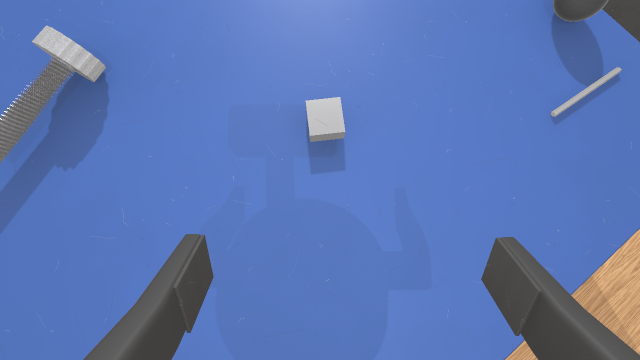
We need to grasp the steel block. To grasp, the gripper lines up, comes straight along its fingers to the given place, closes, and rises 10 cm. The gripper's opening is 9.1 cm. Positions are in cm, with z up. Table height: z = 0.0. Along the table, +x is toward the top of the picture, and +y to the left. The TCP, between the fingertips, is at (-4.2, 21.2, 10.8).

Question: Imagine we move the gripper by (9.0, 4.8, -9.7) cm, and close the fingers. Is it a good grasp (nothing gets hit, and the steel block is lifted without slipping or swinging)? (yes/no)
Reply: no

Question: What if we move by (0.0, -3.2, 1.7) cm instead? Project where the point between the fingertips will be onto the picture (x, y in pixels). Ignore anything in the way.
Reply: (471, 260)

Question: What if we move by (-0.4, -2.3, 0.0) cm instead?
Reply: (420, 270)

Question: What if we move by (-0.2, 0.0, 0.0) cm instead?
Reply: (349, 264)
